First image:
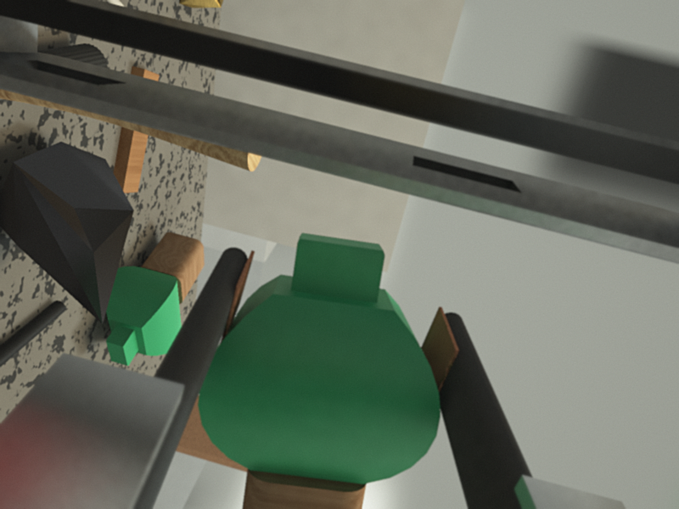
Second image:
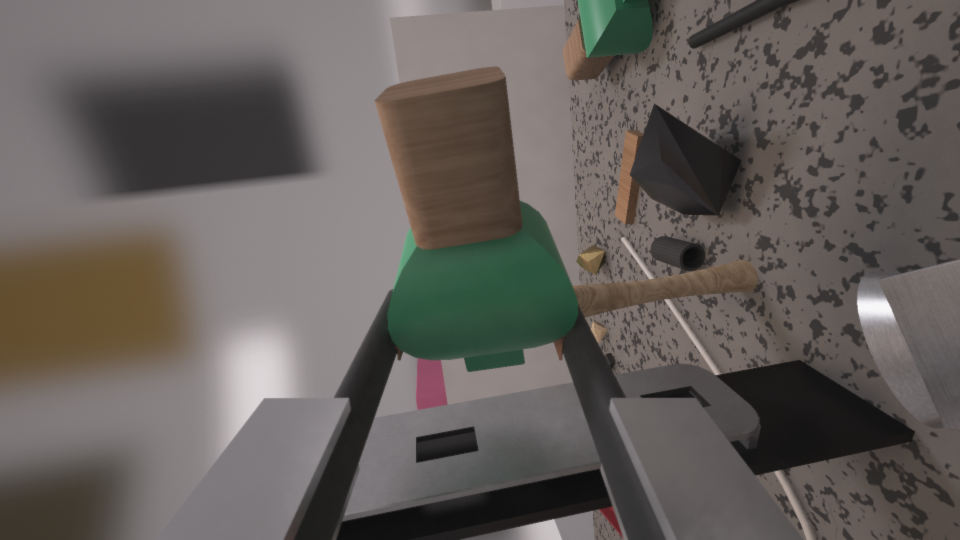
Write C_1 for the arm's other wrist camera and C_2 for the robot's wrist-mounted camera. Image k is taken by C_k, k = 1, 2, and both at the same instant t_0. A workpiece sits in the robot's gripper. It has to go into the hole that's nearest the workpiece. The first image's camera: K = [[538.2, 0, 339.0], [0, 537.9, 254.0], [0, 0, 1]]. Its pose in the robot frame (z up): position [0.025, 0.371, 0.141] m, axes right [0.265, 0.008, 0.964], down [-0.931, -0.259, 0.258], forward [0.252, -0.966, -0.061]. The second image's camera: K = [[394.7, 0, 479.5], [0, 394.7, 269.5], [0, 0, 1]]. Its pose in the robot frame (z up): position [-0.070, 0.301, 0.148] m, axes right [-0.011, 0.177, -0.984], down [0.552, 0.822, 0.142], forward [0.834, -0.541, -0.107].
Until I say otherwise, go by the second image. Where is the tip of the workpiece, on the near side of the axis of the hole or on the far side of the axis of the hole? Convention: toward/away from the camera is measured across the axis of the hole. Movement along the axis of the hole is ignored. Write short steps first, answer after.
The second image: tip at [495, 357], hole at [446, 443]
The first image: tip at [341, 241], hole at [460, 185]
Let g be the gap along the axis, d the offset away from the second image's camera, and s the offset to the right in the second image
s ≈ 19.8 mm
In the second image it looks 23.2 mm out along the axis: 0.72 g + 0.69 d - 0.07 s = 23.2
In the first image it looks 19.2 mm out along the axis: 0.98 g - 0.18 d + 0.03 s = 19.2
Solving: g = 21.4 mm, d = 13.3 mm
=> Far side

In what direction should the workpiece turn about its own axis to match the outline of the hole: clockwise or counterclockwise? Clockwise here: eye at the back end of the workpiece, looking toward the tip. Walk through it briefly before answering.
Across its tip, its midline runs from [468, 361] to [521, 353]
Matched to the hole, that would run from [469, 364] to [521, 351]
So it's rolled about 8° clockwise
=> Counterclockwise

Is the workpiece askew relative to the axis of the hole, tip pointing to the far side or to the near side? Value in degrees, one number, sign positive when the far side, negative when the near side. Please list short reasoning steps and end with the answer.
If it were straight, the workpiece would be seen about 56° from end-on
It's seen about 45° from end-on
Its back end leans 56 - 45 = 11° to the near side, so its tip points to the far side
=> 11

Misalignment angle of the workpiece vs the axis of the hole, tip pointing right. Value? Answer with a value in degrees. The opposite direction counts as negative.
5

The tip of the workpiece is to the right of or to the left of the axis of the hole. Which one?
Right

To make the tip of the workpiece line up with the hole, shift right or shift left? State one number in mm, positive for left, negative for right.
19.8
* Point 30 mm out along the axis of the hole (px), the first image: [417, 322]
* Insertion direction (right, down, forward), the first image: [0.22, -0.91, -0.36]
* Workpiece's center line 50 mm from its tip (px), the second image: [469, 228]
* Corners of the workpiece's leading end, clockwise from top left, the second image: [468, 351], [520, 343], [523, 364], [468, 372]
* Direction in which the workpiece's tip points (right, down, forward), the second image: [0.16, 0.83, 0.54]
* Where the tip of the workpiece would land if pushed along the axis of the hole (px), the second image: [499, 407]
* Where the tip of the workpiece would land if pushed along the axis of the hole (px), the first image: [363, 149]

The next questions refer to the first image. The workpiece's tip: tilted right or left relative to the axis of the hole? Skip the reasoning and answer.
Left

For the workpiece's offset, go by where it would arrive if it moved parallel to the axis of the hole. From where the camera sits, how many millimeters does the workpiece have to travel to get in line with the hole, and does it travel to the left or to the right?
20.7 mm, to the right

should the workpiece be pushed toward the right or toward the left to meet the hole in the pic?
toward the right
